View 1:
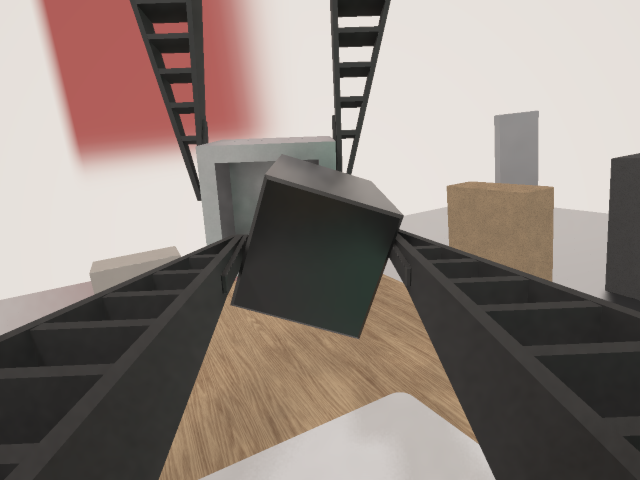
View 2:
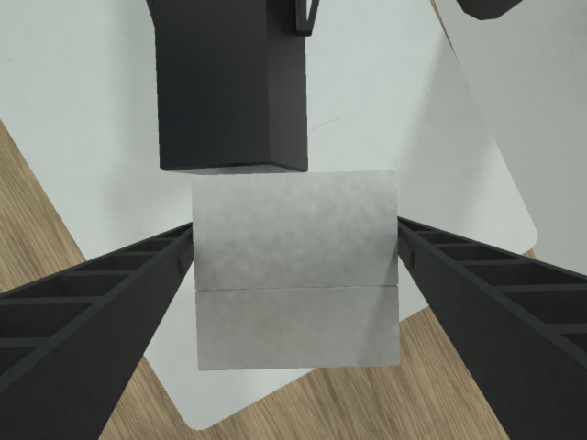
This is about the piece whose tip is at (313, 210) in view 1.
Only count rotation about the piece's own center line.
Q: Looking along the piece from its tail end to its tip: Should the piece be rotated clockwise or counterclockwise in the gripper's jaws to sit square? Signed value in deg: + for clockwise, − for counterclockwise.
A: -19
